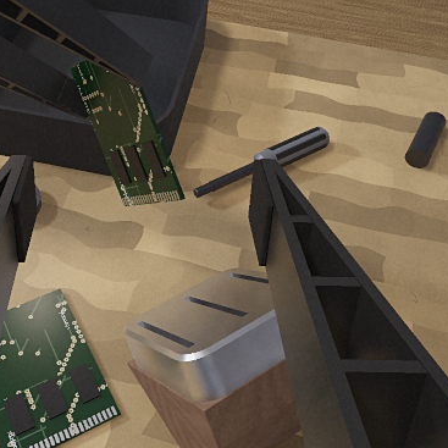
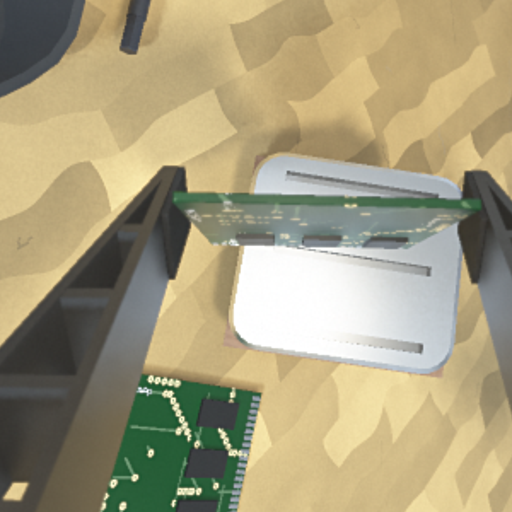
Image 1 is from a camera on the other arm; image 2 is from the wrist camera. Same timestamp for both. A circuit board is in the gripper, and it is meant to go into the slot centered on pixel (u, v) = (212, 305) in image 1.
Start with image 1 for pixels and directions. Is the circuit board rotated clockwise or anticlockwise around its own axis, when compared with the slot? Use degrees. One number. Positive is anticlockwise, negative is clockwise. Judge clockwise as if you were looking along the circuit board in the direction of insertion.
7
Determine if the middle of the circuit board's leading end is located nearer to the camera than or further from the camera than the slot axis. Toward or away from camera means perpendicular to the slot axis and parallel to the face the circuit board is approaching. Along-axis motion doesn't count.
further
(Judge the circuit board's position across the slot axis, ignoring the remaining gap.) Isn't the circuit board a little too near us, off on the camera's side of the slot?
No
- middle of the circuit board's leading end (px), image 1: [152, 202]
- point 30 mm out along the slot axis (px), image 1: [185, 234]
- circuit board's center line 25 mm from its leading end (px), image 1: [130, 145]
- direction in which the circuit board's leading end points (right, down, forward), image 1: [0.36, 0.93, 0.05]
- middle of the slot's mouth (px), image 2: [352, 260]
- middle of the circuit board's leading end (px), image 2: [310, 243]
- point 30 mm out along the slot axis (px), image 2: [365, 250]
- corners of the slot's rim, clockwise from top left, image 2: [275, 243], [431, 267], [430, 276], [273, 252]
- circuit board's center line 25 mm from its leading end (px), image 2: [315, 231]
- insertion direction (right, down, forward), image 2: [-0.07, 0.24, 0.97]
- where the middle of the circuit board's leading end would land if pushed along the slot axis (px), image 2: [303, 259]
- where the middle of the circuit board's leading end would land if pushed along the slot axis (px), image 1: [191, 302]
